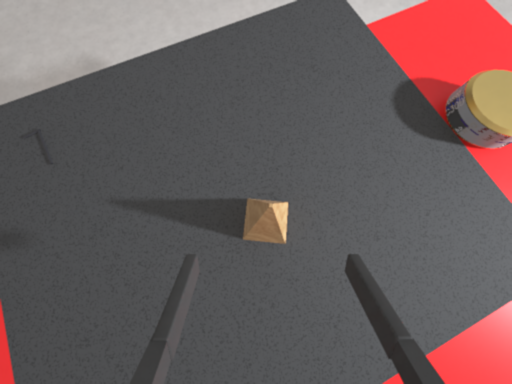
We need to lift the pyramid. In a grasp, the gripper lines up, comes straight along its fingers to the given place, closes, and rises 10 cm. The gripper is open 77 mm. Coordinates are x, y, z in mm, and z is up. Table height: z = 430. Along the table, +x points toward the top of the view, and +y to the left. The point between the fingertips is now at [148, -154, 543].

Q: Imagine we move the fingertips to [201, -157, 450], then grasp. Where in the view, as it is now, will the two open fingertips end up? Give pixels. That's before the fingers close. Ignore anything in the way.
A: [227, 204] and [305, 204]

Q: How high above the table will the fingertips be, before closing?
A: 20 mm

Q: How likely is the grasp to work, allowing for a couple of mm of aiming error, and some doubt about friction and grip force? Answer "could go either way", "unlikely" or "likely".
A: likely

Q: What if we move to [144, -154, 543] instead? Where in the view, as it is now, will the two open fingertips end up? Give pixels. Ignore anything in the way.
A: [198, 272] and [346, 271]

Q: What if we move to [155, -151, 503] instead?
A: [206, 251] and [317, 251]

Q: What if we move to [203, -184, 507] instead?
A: [255, 184] and [358, 184]

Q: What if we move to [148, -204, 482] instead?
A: [280, 261] and [378, 261]

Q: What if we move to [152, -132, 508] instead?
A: [177, 256] and [292, 256]

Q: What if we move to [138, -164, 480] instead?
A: [229, 276] and [328, 275]

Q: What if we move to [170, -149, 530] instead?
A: [198, 224] and [324, 224]

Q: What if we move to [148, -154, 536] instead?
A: [201, 262] and [340, 262]
